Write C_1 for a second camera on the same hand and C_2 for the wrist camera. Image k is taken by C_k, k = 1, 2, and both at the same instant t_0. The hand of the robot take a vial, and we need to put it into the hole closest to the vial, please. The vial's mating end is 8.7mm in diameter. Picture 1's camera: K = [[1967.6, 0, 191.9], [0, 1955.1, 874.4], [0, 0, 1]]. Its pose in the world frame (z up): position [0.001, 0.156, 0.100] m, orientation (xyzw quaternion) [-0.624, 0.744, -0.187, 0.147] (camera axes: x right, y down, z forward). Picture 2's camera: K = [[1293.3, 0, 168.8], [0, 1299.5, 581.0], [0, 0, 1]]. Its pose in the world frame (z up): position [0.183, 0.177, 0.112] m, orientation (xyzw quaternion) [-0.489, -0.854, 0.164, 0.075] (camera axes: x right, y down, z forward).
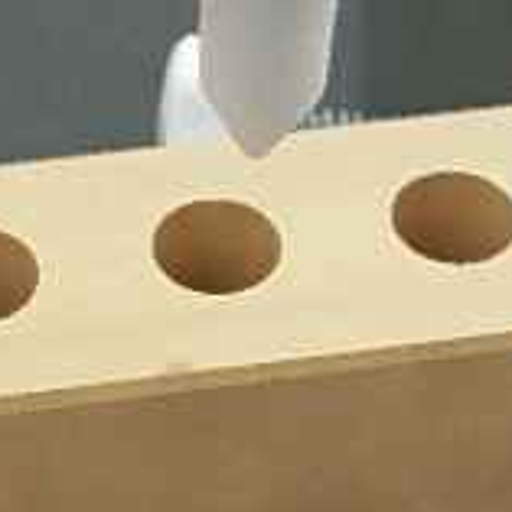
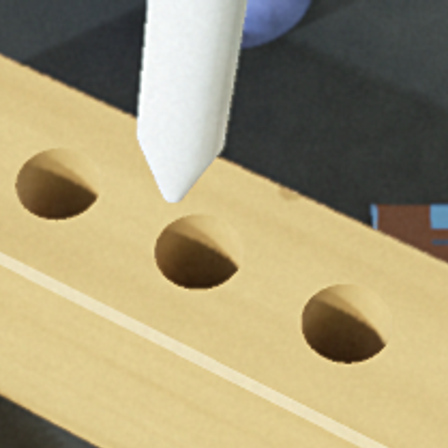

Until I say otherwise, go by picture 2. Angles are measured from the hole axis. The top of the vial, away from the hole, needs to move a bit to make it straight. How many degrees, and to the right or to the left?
7° to the left
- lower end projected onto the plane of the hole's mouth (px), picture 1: (250, 237)
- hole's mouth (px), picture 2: (198, 251)
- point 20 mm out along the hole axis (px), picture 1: (224, 23)

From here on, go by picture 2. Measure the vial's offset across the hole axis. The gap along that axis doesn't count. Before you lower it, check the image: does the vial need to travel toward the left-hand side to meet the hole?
No

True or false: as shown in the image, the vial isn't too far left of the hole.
False
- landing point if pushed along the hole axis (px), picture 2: (175, 244)
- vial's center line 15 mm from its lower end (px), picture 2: (188, 76)

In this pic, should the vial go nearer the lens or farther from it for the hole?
Nearer
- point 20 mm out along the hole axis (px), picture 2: (196, 129)
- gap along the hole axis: 8.7 mm
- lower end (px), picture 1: (255, 146)
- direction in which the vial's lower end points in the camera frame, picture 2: [-0.09, 0.49, 0.87]
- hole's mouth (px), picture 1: (216, 246)

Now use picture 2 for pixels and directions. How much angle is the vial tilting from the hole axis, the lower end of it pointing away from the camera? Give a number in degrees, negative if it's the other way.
-9
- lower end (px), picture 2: (173, 195)

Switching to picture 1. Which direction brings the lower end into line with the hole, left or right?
left
